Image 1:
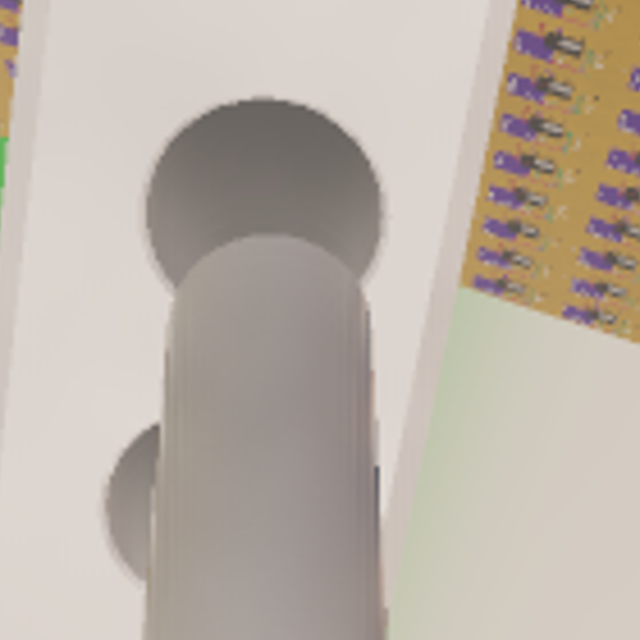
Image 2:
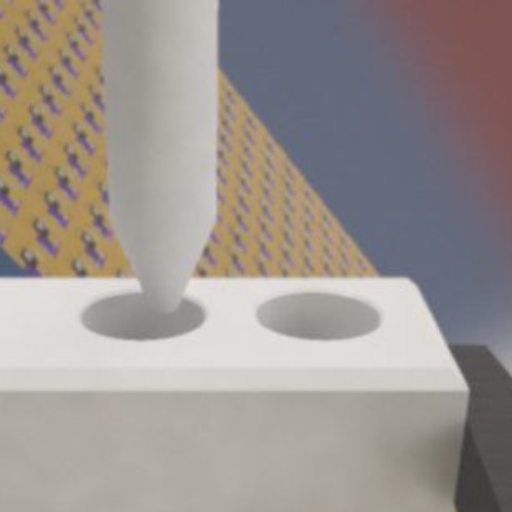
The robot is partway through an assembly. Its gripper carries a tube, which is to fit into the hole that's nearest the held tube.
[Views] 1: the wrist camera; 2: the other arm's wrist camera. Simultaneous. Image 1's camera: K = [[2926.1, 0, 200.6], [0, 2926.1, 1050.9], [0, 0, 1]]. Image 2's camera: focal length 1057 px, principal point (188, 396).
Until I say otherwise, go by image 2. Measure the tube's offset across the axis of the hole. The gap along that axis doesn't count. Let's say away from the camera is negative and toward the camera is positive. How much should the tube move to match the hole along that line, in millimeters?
+1 mm
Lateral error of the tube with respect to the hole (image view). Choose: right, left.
Right
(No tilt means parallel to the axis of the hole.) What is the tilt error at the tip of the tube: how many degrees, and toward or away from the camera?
2° toward the camera
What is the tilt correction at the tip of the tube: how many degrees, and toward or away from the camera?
2° away from the camera
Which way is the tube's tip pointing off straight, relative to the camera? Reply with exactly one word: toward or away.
toward
